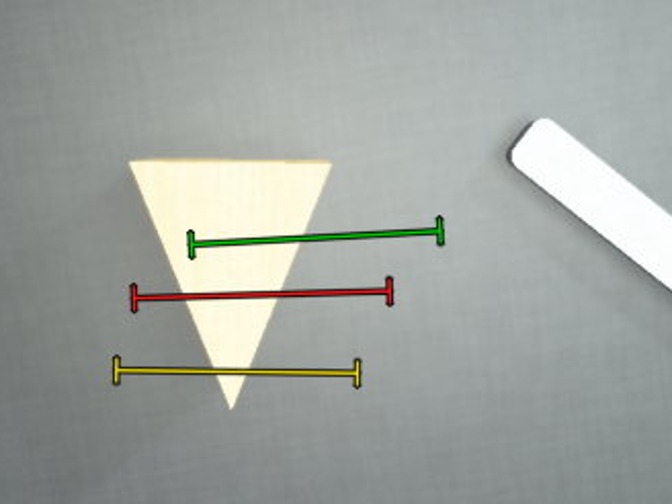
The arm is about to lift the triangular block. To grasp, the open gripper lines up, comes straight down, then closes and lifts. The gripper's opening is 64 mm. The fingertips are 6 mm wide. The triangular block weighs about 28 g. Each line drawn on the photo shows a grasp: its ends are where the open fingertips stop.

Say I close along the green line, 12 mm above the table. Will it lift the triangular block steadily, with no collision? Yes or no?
No
